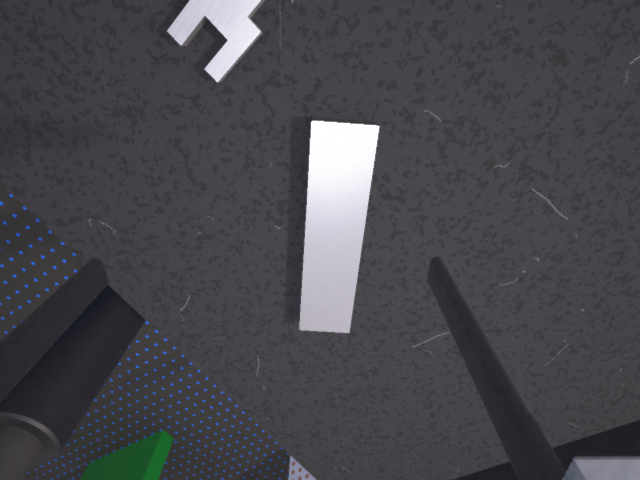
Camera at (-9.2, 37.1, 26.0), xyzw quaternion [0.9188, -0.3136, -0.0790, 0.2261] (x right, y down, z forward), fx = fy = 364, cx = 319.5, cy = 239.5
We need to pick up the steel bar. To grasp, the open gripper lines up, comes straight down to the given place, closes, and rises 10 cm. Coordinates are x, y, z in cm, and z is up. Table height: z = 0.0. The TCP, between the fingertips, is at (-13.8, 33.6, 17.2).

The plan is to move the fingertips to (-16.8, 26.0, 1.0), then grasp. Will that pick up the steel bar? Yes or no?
Yes
